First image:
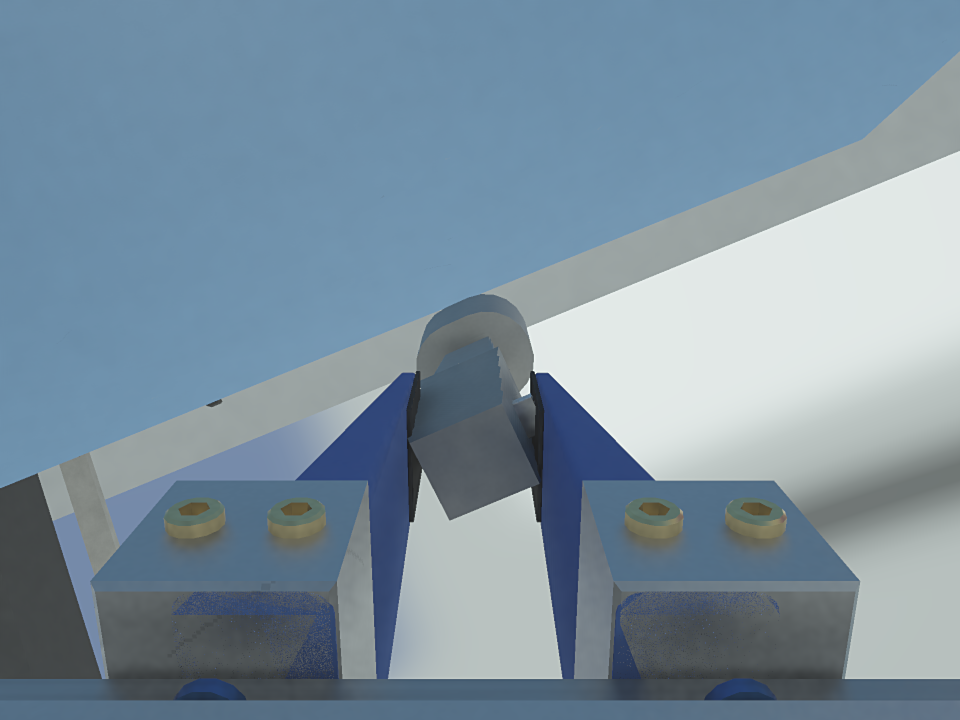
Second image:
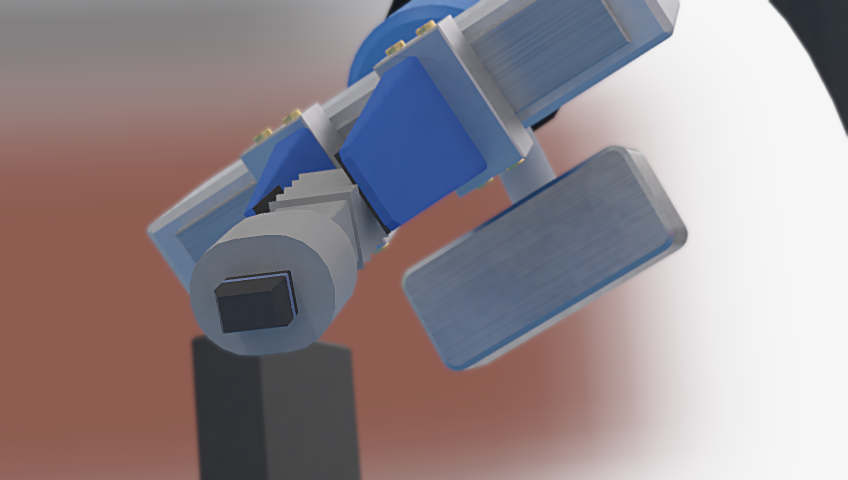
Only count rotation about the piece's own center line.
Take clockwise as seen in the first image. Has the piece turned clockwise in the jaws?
No
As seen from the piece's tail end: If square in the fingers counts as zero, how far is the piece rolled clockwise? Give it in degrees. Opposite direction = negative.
-24
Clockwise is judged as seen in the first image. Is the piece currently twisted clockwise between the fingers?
No
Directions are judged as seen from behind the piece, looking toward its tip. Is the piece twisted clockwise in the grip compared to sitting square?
No
